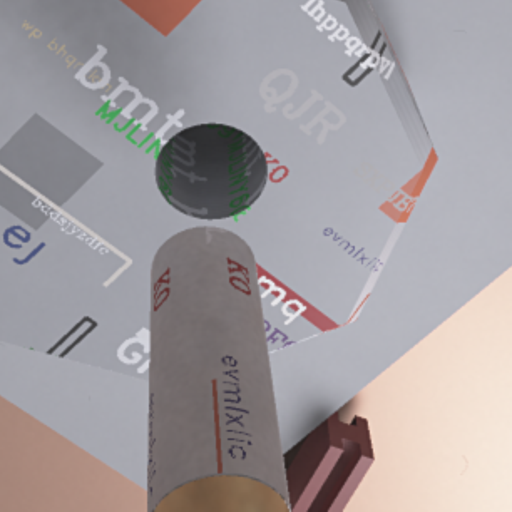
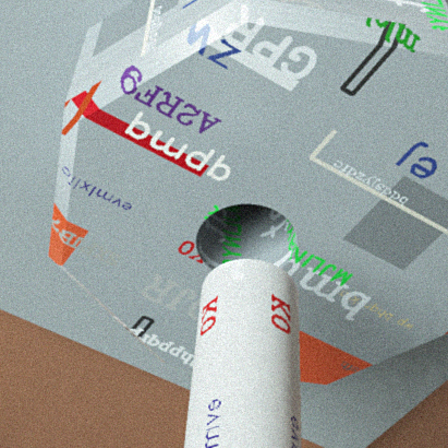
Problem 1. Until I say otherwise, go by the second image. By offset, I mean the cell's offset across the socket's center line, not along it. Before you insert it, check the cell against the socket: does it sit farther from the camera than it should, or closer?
Closer
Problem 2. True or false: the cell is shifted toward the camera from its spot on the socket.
True
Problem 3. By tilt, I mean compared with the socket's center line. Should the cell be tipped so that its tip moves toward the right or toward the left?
Its tip should move toward the left.
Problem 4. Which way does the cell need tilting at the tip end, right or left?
Left
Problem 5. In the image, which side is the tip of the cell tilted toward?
Right
